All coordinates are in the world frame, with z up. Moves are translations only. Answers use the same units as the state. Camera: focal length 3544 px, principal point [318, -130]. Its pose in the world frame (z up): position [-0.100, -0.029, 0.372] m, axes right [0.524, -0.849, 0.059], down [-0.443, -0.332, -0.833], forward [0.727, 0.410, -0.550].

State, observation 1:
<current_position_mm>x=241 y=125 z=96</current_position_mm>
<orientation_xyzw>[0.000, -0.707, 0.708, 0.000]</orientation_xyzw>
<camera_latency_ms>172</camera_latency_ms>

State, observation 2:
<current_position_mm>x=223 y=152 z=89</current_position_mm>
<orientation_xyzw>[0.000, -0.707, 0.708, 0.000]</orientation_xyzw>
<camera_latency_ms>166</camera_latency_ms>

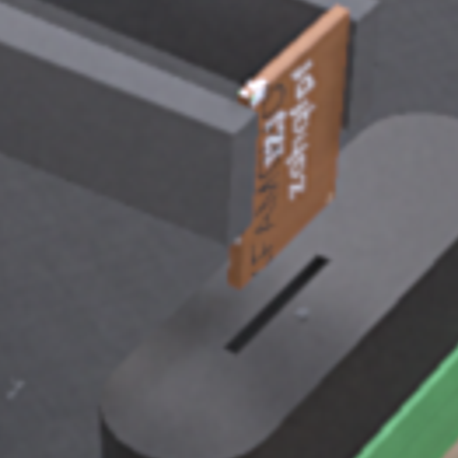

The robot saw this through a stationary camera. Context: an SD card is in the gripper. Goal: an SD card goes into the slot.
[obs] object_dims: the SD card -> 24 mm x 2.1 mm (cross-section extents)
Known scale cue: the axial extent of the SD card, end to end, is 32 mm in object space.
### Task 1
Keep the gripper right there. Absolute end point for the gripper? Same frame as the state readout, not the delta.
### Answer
x=223 y=152 z=89
